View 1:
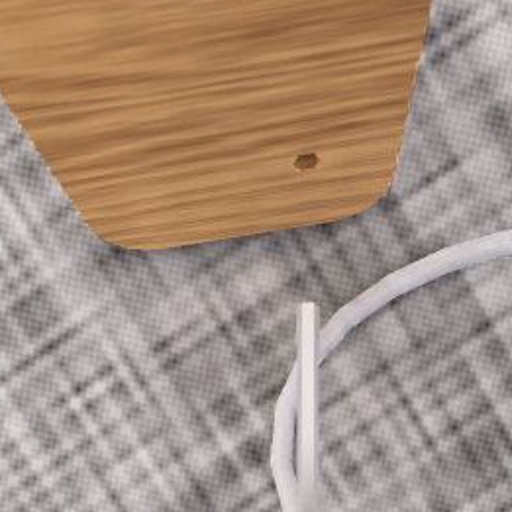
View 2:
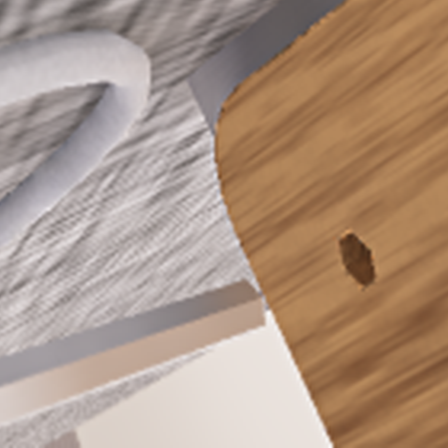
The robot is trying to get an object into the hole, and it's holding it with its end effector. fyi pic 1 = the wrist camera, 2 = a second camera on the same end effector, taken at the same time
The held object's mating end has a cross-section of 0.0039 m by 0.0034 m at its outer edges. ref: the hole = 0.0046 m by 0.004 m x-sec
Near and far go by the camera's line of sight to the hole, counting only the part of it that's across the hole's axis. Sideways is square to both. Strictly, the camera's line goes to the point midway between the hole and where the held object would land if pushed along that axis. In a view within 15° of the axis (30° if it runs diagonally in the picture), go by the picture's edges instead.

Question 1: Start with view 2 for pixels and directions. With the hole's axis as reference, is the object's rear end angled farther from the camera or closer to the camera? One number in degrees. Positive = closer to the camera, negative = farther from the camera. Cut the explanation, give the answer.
8
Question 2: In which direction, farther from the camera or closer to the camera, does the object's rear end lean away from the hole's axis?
Closer
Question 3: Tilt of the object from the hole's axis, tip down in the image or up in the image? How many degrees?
Down, 3°
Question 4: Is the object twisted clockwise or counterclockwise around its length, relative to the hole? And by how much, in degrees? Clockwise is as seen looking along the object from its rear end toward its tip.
0°
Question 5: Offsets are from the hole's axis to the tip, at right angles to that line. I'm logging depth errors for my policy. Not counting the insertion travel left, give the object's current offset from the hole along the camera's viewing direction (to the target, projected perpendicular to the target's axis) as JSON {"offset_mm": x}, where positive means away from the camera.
{"offset_mm": -3.0}
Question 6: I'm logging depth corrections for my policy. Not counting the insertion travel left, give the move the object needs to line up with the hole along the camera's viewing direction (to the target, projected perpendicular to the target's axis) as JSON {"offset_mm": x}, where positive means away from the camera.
{"offset_mm": 3.0}
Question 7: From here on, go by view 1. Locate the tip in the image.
(307, 305)
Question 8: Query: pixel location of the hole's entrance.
(306, 163)
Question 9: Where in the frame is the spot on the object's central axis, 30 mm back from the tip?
(307, 485)
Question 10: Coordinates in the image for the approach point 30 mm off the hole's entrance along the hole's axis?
(332, 350)
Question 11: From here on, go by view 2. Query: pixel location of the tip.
(250, 305)
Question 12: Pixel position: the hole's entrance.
(355, 259)
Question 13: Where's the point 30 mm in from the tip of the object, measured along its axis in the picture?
(52, 374)
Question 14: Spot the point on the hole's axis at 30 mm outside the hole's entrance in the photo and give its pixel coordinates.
(182, 352)
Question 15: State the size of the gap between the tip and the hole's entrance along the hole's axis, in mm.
21.9 mm
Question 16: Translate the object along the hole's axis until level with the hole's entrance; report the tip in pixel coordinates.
(370, 242)
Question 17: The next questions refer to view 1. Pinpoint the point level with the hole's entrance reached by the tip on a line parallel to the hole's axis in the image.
(288, 168)
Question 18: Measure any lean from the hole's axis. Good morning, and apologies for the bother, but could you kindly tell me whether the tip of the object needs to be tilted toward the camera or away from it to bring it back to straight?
Away
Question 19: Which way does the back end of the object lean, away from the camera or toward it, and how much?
Away from the camera, 2 degrees.
